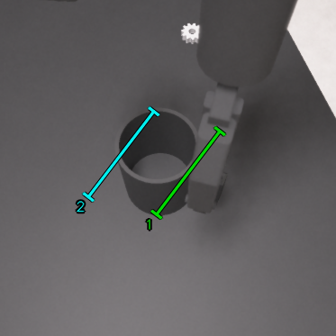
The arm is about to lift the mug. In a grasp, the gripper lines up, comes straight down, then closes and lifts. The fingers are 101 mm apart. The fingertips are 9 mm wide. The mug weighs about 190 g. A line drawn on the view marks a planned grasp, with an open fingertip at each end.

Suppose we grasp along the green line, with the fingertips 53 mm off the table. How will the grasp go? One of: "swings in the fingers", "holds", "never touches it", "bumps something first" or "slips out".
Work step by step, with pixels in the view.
Open fingertips: (156, 214) and (219, 131)
Way in: clear.
The fingers overlap it by 33 mm from their tips.
Width at the pads: 31 mm
Once gripped, the pads press on it head-on.
Weight: about 190 g
Center of mass: (165, 170), 23 mm horizontally from the middle of where it's gripped
The pads can hold that.
Answer: holds
